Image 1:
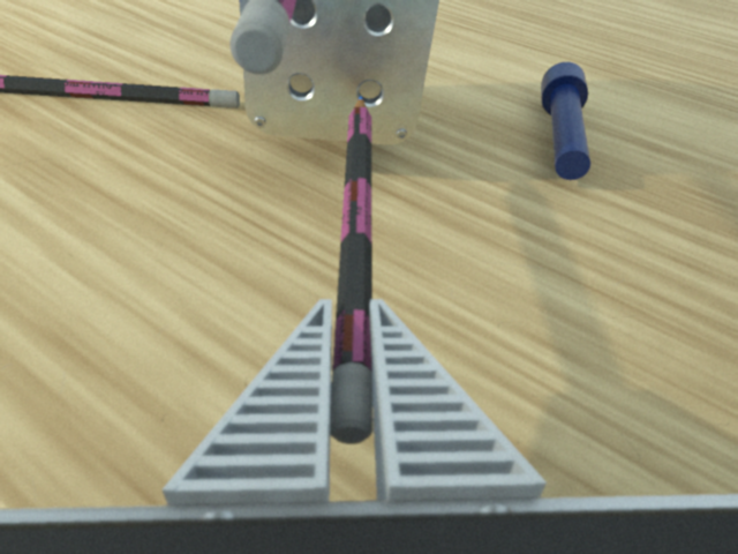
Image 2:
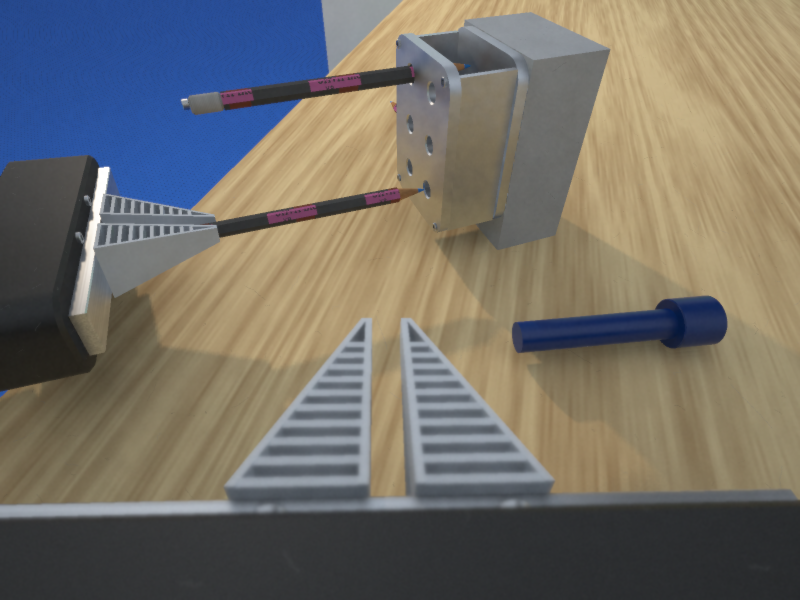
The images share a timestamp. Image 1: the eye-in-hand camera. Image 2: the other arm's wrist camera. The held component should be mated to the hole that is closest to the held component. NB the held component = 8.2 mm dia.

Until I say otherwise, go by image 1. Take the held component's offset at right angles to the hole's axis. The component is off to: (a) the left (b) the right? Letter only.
a

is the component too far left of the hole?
yes

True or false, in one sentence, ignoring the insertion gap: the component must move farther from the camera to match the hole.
False, it must not move farther from the camera.

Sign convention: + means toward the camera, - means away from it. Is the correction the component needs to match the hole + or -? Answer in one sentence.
The correction is +.
